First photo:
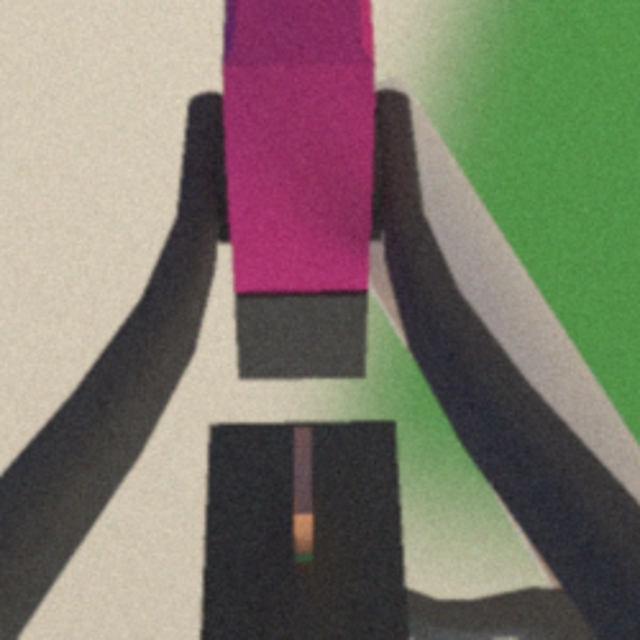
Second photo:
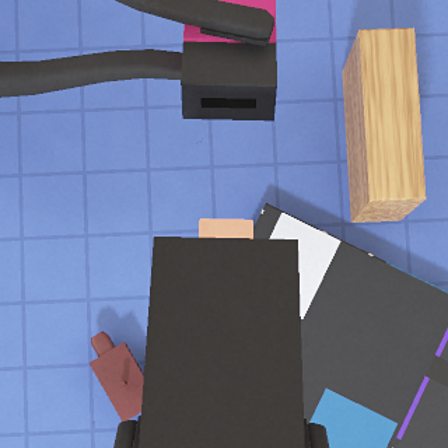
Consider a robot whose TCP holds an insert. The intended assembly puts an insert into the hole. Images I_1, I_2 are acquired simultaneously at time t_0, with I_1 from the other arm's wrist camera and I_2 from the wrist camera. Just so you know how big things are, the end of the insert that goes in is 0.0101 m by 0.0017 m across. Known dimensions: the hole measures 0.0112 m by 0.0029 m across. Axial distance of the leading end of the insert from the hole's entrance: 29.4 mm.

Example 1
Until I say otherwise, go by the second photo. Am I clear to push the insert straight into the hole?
Yes. It's lined up and straight, so guide it straight in.

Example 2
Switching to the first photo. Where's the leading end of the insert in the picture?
(303, 469)

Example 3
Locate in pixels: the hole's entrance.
(301, 288)

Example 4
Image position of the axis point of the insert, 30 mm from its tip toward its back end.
(304, 617)

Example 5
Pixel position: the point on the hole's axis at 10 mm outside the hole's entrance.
(301, 355)

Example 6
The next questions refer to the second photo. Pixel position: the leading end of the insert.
(226, 221)

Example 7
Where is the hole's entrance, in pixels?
(228, 103)

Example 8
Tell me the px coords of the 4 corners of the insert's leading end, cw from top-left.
(200, 218), (252, 219), (251, 224), (200, 223)

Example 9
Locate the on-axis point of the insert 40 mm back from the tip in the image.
(222, 423)

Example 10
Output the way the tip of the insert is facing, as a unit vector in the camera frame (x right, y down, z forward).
[0.01, -0.86, 0.52]

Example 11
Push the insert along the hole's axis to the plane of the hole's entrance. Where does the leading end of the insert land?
(228, 103)

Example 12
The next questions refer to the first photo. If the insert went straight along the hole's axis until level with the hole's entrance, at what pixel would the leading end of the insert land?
(301, 288)
